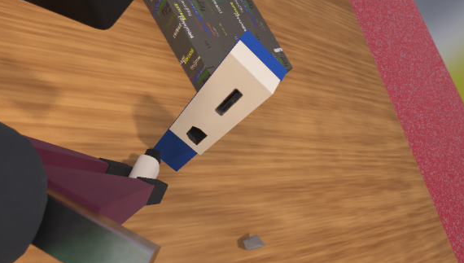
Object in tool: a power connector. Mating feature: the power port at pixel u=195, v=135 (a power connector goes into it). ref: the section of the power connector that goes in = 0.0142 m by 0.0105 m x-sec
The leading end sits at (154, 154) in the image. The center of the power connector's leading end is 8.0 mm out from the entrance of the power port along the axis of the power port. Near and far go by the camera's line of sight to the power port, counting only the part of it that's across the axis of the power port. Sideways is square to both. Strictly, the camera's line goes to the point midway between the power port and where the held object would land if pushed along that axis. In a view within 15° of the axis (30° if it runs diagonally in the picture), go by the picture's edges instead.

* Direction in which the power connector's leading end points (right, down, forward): [0.29, -0.80, 0.53]
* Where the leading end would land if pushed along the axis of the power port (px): (159, 148)

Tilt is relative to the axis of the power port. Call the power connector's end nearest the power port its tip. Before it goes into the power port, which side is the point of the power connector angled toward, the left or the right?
It's angled toward the left.

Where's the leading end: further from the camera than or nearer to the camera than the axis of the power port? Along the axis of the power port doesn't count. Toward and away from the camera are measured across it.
Further

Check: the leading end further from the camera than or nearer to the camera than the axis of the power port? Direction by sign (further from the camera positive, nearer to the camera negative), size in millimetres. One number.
+39.3

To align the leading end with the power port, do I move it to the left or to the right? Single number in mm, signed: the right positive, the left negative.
+15.1

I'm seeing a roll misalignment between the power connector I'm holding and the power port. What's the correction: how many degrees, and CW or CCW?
26° CW
